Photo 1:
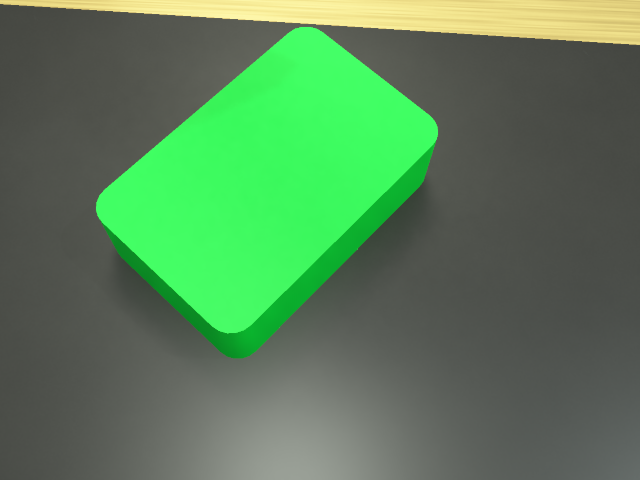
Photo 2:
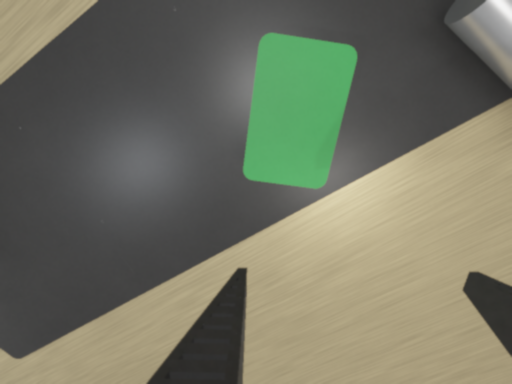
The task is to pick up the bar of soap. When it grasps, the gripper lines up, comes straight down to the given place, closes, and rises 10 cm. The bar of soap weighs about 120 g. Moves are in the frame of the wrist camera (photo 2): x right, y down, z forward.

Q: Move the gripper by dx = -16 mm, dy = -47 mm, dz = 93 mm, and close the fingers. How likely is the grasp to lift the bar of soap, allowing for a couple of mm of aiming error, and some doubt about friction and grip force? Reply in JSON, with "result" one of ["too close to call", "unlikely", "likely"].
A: {"result": "too close to call"}
